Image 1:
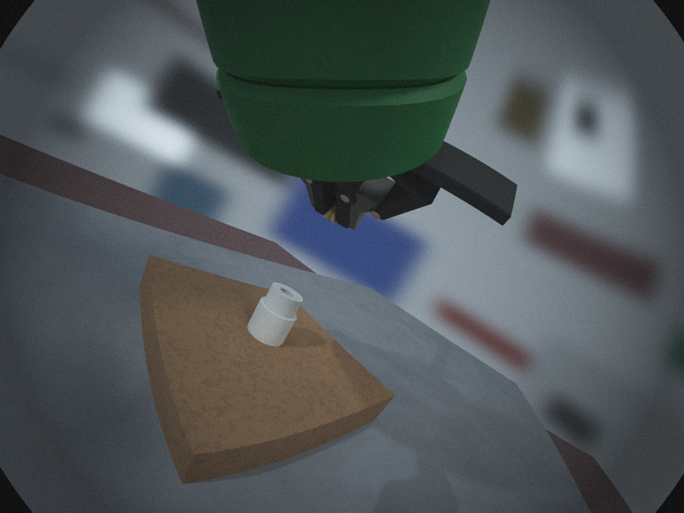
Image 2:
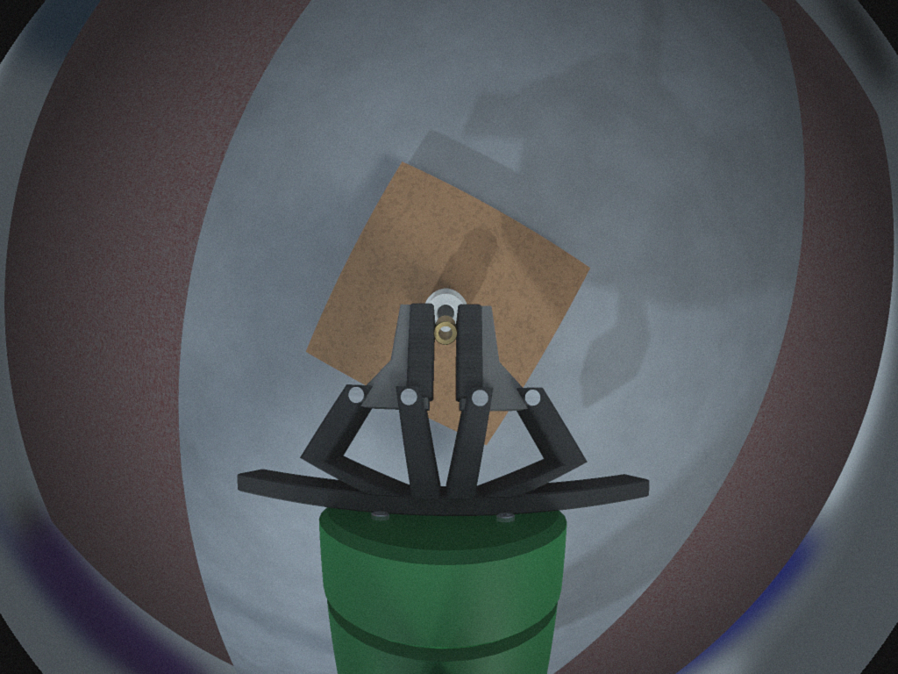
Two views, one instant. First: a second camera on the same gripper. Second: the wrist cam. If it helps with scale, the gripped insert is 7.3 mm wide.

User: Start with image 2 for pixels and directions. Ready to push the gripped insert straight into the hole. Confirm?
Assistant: Yes. It's lined up and straight, so push it straight in.
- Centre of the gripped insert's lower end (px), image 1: x=328, y=220
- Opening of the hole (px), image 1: x=287, y=292
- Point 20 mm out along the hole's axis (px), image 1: x=305, y=260
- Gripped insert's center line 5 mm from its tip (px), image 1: x=333, y=212
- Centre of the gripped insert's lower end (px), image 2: x=445, y=325
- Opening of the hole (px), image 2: x=445, y=313
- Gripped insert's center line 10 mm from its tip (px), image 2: x=445, y=329
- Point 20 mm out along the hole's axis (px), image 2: x=445, y=317
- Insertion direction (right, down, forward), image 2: [-0.02, -0.18, 0.98]
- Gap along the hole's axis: 45 mm
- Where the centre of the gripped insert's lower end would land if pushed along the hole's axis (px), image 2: x=445, y=313
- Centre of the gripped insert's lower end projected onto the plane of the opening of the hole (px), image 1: x=287, y=292

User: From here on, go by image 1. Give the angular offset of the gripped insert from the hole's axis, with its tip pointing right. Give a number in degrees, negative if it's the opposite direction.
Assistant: 0
